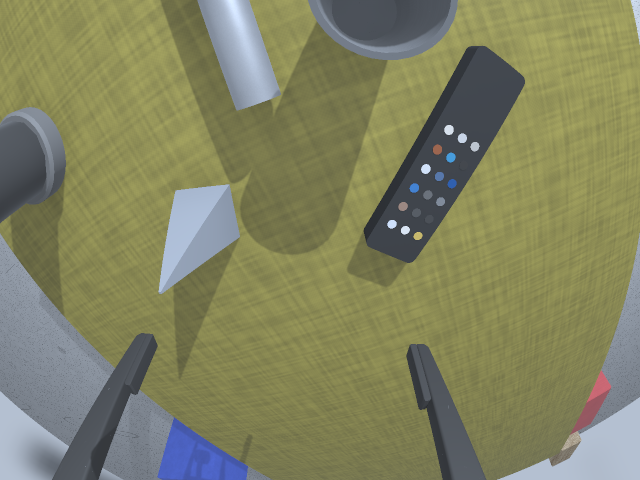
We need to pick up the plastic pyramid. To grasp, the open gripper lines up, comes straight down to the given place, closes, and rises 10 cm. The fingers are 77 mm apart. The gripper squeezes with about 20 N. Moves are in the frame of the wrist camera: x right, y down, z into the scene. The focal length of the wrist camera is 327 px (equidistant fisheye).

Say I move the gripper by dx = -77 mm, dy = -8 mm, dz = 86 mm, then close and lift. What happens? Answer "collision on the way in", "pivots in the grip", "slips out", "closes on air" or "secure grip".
secure grip

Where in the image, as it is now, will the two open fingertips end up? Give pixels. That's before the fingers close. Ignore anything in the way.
(114, 277) and (228, 284)

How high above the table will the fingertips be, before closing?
88 mm
